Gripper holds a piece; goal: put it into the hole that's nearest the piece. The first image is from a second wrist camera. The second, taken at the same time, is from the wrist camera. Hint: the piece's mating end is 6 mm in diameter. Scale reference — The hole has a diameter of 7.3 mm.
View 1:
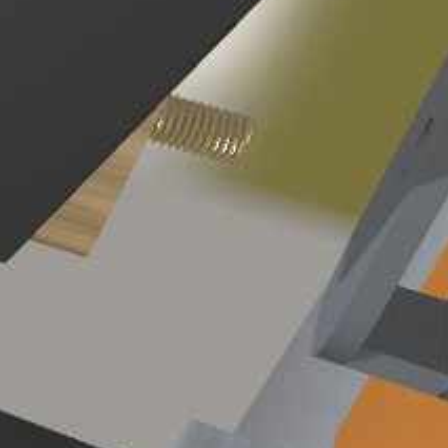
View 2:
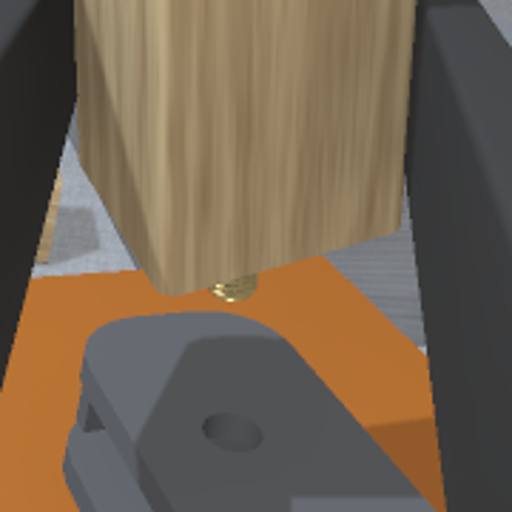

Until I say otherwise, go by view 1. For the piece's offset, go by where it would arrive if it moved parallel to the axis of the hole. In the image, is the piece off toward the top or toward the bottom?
Bottom
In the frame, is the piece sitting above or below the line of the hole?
Below
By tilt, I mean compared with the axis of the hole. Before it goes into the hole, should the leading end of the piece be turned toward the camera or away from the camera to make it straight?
toward
